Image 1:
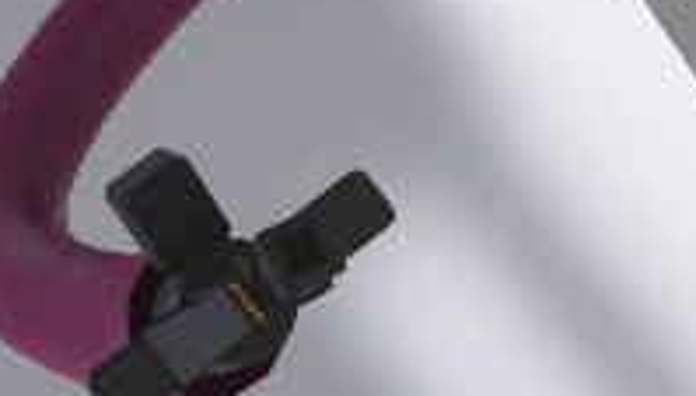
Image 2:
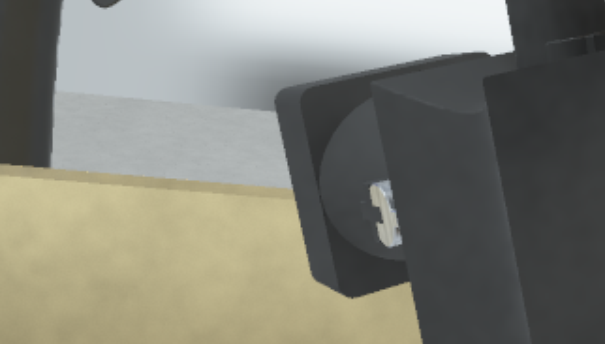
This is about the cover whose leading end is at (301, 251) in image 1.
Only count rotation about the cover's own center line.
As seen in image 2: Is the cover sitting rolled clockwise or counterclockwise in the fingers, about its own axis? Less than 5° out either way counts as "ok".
Counterclockwise
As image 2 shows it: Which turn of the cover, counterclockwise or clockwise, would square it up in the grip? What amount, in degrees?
Clockwise, 13°
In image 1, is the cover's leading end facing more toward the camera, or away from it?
Toward
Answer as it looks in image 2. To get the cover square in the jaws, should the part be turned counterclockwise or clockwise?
Clockwise
